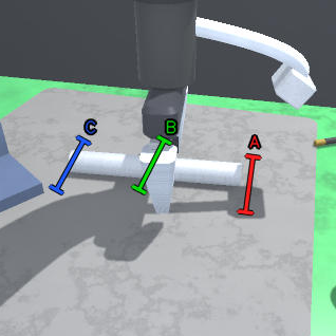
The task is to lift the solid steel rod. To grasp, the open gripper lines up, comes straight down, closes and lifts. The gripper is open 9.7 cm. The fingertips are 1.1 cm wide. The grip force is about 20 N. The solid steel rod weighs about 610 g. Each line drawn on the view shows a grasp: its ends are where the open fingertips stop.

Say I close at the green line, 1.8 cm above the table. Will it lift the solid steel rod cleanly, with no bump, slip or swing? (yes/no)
no
